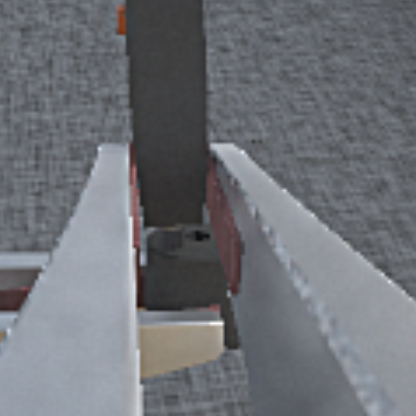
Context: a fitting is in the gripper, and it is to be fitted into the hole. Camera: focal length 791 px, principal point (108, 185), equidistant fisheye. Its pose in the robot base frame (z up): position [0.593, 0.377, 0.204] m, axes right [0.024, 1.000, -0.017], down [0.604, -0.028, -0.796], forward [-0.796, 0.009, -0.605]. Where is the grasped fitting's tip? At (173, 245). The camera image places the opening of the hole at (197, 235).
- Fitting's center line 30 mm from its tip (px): (164, 50)
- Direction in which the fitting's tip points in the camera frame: [0.07, 0.94, 0.34]
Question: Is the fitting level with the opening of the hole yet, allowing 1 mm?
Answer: Yes
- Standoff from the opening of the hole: 0.2 mm
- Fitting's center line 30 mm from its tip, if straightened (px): (171, 49)
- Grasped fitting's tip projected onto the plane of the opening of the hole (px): (173, 246)
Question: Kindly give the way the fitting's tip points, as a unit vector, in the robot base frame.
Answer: [0.30, 0.04, -0.95]
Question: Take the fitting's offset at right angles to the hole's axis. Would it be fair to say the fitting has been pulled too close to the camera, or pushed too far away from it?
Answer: pulled
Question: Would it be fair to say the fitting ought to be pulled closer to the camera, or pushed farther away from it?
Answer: pushed
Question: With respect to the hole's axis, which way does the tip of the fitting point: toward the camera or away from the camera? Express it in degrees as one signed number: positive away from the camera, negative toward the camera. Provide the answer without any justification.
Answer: +1
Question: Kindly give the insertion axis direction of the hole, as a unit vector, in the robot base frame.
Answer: [0.31, 0.01, -0.95]
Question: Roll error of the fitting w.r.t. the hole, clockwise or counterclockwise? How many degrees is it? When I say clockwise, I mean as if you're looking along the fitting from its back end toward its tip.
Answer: Hard to tell from this view: probably between 26 degrees clockwise and 41 degrees counterclockwise. I'd look again from closer, or from another side.
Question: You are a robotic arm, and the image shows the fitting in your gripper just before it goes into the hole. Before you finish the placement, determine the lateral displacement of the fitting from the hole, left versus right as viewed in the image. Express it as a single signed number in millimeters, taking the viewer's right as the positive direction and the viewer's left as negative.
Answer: -3.8 mm
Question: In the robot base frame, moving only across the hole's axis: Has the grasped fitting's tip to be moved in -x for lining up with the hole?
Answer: Yes
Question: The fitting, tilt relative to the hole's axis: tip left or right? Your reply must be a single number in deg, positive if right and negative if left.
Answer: +2
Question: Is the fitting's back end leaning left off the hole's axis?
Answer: Yes
